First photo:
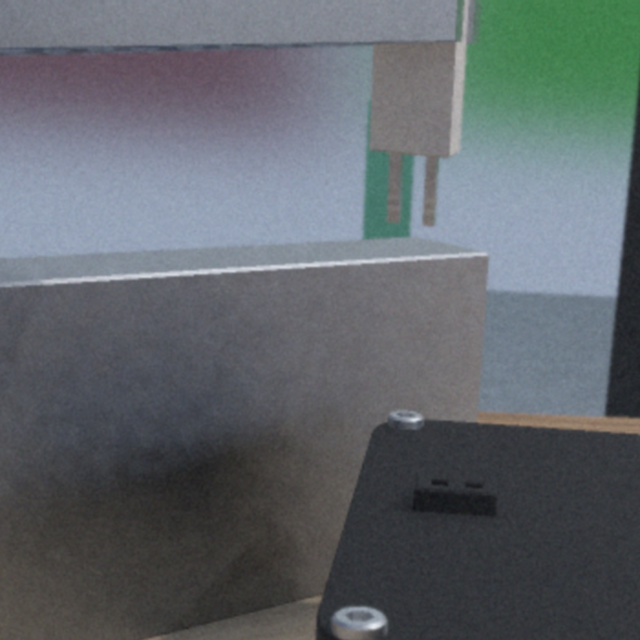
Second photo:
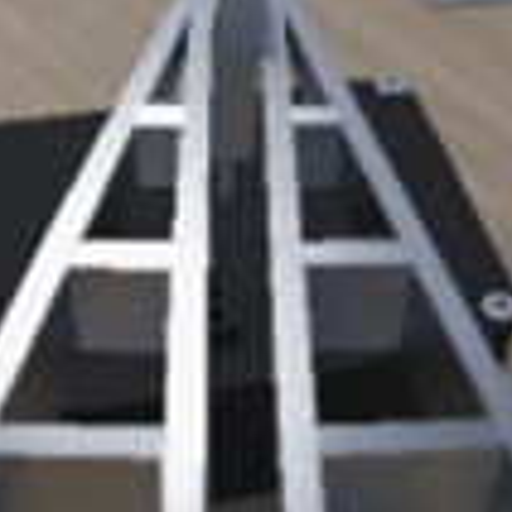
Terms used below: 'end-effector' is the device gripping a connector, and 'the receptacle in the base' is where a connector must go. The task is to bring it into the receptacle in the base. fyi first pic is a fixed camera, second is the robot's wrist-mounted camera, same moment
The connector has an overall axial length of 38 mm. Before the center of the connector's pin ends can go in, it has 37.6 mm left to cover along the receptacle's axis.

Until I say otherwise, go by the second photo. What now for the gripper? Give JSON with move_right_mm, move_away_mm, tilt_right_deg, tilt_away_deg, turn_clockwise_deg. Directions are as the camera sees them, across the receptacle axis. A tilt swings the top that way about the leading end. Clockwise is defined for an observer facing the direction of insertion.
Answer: {"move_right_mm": -2.0, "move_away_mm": 8.5, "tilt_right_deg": -3, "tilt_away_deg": -1, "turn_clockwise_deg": -11}
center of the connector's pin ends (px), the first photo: [411, 223]
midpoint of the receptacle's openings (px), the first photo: [456, 483]
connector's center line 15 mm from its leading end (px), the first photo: [416, 112]
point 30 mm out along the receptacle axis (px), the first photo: [470, 281]
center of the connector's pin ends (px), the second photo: [224, 183]
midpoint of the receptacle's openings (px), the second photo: [213, 303]
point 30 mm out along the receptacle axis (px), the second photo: [211, 179]
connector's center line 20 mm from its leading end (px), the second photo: [233, 74]
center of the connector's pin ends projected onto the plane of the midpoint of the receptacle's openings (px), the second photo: [226, 342]
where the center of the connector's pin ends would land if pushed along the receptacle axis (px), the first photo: [397, 480]
